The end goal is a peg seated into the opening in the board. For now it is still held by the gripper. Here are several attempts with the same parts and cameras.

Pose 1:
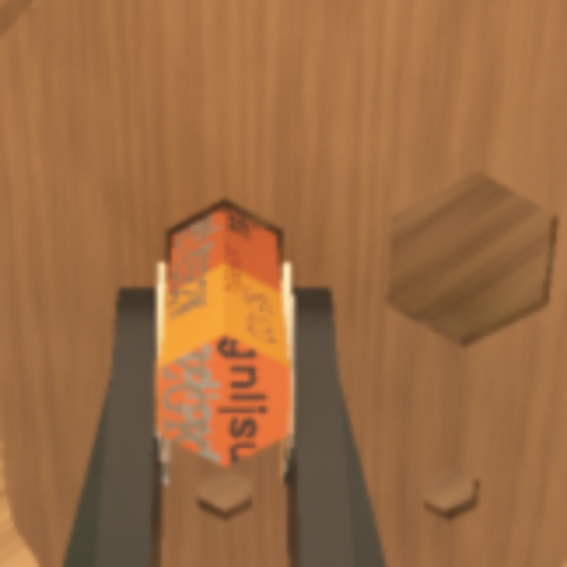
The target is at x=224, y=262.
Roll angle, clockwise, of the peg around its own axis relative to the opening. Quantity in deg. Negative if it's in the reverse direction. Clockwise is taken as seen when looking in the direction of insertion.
0

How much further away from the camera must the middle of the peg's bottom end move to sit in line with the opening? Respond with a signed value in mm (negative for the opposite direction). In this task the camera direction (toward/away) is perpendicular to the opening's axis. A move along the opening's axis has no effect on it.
0.0

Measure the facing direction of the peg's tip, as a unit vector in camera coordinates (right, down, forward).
[0.00, -0.40, 0.92]

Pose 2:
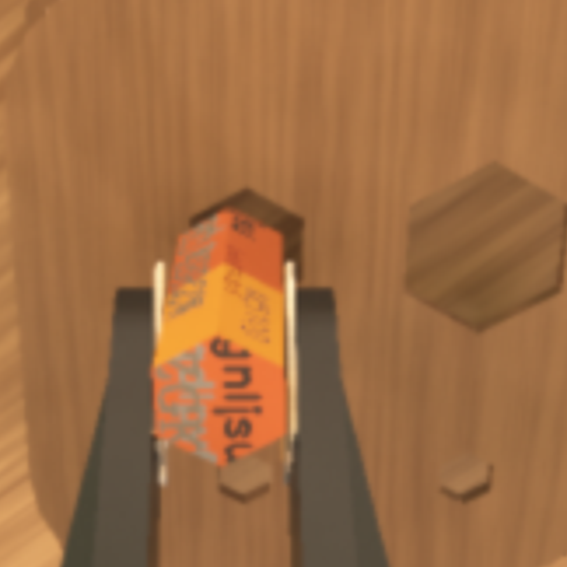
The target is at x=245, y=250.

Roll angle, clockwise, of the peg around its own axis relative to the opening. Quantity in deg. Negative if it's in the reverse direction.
-2

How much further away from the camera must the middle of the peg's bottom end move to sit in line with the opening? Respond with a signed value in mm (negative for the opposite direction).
0.0

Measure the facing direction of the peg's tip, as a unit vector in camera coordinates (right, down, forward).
[0.04, -0.40, 0.92]

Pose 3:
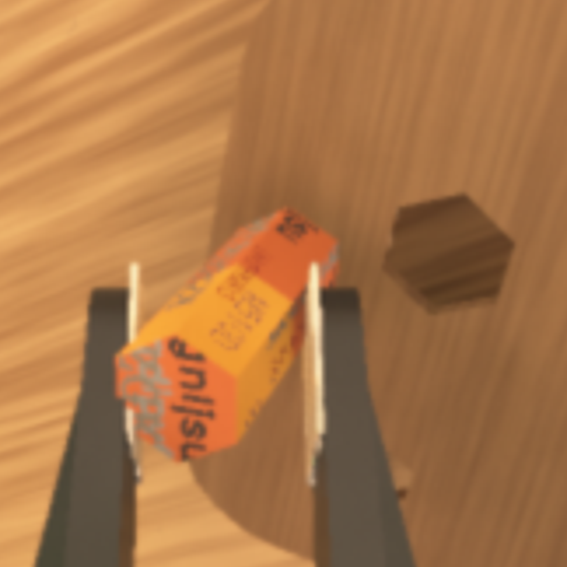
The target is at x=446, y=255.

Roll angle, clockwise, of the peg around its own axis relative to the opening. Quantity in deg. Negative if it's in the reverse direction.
-10

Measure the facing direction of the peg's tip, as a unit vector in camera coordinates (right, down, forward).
[0.34, -0.40, 0.85]

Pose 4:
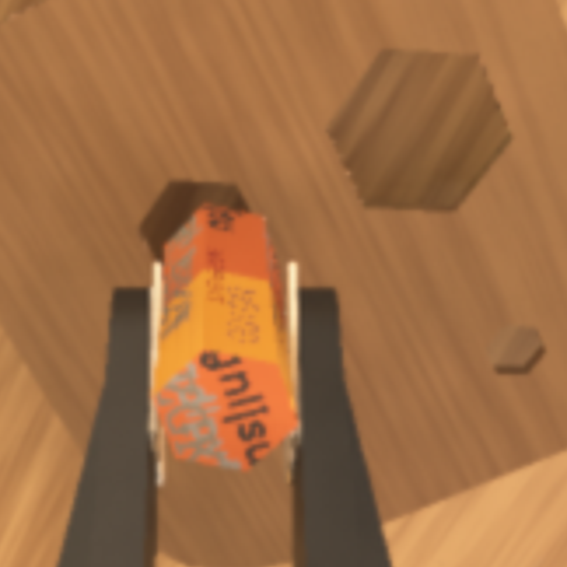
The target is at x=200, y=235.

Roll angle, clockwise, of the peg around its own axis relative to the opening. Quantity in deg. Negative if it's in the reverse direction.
9

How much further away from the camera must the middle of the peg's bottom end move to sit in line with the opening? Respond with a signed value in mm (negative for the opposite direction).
0.0

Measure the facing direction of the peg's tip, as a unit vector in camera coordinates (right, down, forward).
[-0.01, -0.45, 0.90]

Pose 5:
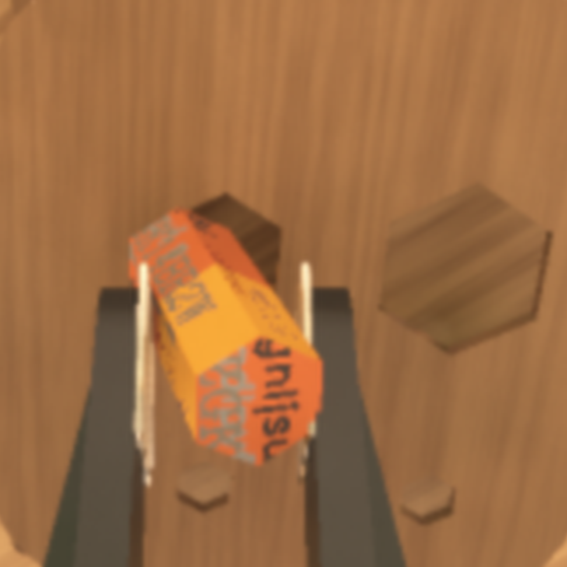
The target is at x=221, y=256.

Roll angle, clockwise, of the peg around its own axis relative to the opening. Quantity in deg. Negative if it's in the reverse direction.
-4

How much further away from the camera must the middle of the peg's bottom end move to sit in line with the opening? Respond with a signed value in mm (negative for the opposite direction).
-0.3

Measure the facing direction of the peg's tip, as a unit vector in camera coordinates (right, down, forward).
[-0.24, -0.40, 0.88]

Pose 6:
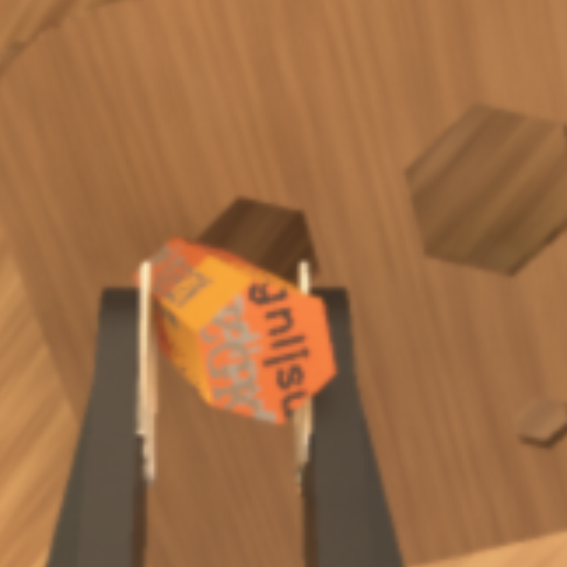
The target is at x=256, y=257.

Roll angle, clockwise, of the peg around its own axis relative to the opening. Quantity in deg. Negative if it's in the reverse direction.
6

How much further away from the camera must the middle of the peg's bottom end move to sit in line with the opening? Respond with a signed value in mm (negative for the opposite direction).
-3.0

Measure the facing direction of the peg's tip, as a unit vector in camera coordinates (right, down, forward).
[-0.24, -0.17, 0.96]

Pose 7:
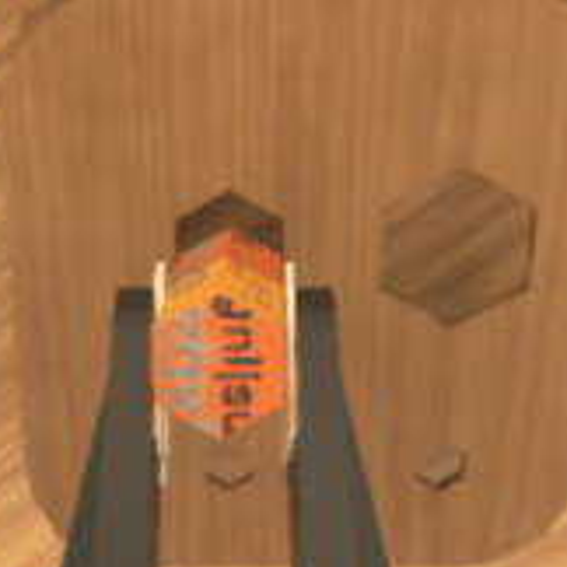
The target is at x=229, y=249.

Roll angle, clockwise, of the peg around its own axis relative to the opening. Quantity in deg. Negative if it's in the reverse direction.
0

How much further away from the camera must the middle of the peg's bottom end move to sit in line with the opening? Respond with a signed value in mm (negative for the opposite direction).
0.0

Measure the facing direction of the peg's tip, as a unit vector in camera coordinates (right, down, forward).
[0.04, -0.23, 0.97]
